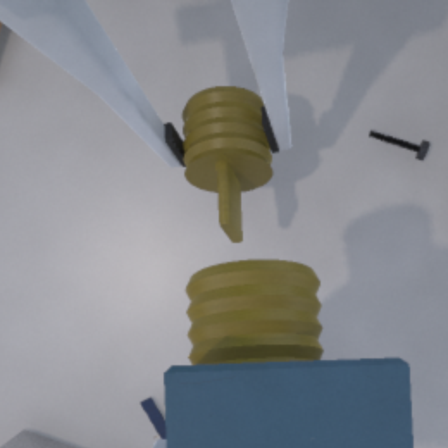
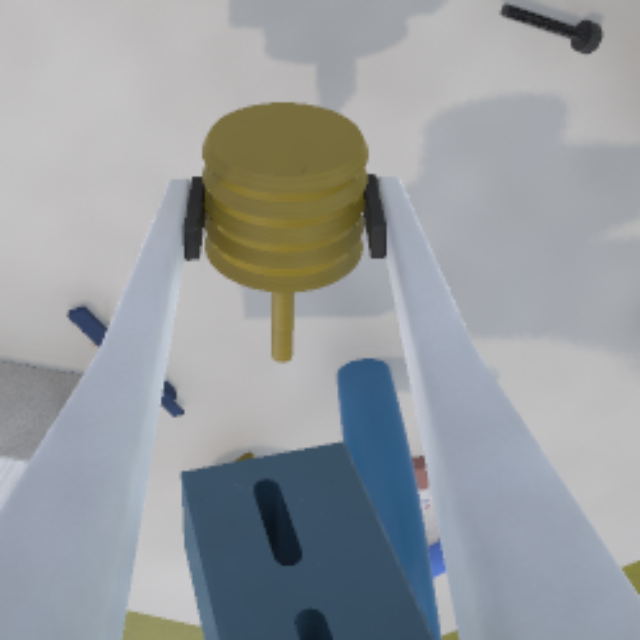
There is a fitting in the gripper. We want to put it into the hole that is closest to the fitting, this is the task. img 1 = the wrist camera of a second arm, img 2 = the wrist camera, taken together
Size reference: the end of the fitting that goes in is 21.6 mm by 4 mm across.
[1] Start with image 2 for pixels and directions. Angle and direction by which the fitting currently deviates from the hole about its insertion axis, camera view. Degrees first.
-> 15° clockwise
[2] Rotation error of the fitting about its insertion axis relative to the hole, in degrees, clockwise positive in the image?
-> +15
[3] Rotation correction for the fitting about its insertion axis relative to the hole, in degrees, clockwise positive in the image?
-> -15
